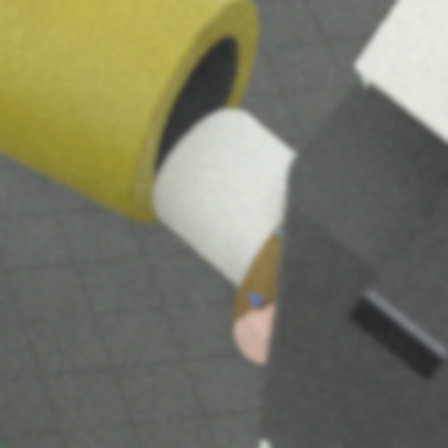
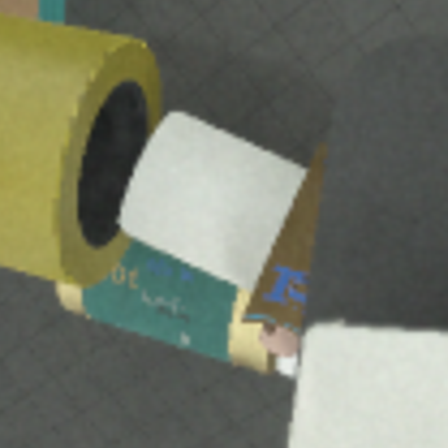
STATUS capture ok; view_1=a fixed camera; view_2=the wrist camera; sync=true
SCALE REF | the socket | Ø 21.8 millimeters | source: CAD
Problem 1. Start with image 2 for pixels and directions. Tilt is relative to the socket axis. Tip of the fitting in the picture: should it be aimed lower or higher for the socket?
lower

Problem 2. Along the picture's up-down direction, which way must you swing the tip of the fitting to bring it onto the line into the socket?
Downward

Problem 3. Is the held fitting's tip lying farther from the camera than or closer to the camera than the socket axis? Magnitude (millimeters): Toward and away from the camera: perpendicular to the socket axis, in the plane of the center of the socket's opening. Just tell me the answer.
farther, 7 mm

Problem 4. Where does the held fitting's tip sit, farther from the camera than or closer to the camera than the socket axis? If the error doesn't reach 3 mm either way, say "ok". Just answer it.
farther

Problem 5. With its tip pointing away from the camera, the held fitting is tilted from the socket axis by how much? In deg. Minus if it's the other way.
-9

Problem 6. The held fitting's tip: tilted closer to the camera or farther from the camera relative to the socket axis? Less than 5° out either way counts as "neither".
closer

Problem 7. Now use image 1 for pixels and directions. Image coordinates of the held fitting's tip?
x=198, y=162

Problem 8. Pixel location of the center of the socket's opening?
x=197, y=112

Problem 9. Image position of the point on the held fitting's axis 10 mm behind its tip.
x=249, y=205

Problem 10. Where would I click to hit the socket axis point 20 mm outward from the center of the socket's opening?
x=322, y=173

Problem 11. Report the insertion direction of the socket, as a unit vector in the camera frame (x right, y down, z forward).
[-0.83, -0.37, 0.42]

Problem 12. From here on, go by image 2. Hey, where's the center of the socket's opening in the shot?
x=115, y=164

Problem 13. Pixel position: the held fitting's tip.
x=147, y=170

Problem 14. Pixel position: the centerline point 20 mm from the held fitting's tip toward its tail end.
x=274, y=228

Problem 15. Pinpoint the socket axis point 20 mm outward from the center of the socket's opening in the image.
x=253, y=195

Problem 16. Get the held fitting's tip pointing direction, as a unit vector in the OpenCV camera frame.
[-0.91, -0.41, 0.01]

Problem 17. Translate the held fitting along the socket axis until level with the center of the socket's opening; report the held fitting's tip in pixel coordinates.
x=132, y=166

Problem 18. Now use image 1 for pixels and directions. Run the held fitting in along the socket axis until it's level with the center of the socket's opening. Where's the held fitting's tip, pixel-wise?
x=183, y=154

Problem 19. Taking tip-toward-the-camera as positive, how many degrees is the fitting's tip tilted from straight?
-8 degrees

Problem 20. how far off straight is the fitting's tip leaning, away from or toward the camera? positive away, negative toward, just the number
+8°
